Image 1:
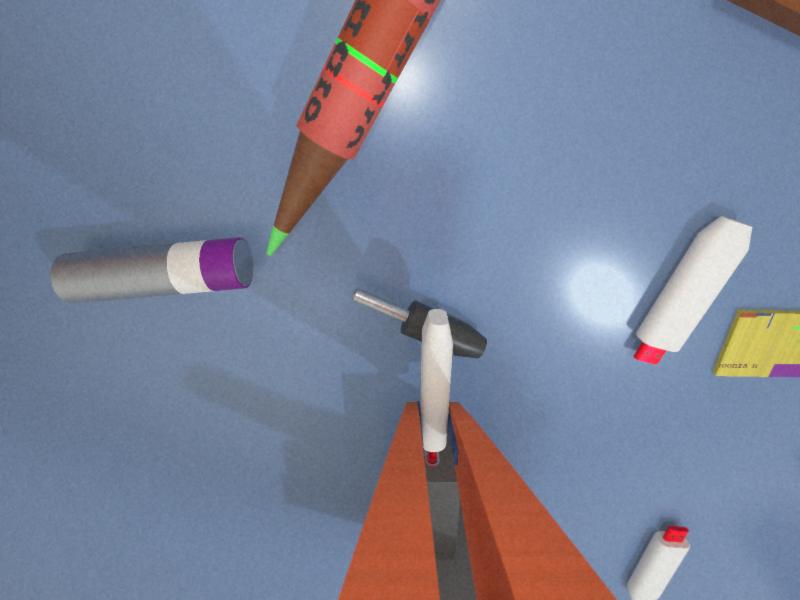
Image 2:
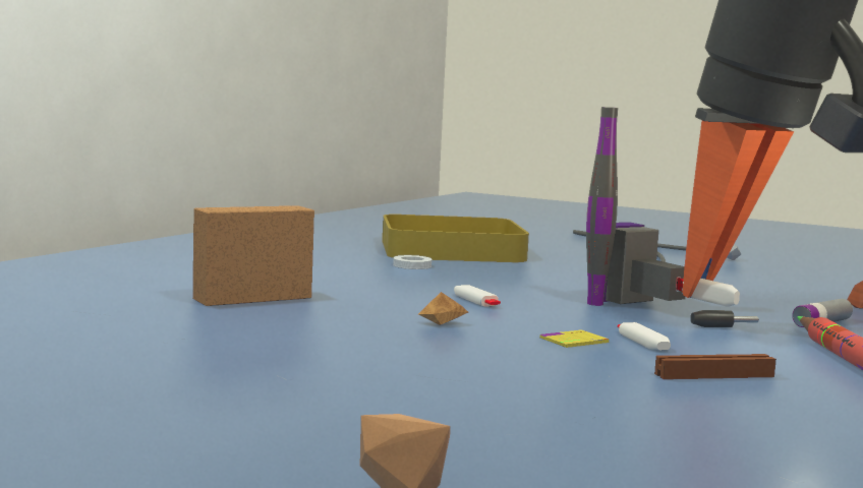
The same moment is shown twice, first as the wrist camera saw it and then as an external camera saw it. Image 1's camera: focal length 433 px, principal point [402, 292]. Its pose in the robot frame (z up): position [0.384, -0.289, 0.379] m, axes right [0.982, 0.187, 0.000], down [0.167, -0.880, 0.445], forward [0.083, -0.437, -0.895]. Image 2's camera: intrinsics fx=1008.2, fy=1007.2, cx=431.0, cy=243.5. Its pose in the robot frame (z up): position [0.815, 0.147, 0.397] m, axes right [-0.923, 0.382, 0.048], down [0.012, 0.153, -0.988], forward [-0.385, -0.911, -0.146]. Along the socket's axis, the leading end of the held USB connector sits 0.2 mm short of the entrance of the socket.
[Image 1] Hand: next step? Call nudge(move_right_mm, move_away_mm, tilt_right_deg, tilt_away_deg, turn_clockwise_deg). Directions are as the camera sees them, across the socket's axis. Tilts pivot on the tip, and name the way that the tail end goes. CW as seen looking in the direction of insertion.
nudge(0.1, 0.0, 0, 0, 0)
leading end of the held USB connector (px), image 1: [431, 452]
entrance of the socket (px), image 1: [431, 452]
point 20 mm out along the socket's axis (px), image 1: [433, 401]
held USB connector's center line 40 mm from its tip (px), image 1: [436, 343]
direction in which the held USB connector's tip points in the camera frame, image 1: [0.00, 0.89, 0.45]
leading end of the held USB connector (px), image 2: [678, 284]
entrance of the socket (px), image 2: [678, 284]
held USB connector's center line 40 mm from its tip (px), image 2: [726, 295]
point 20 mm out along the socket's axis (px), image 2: [701, 289]
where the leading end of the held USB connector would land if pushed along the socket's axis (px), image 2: [678, 283]
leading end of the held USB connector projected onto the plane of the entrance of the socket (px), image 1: [431, 452]
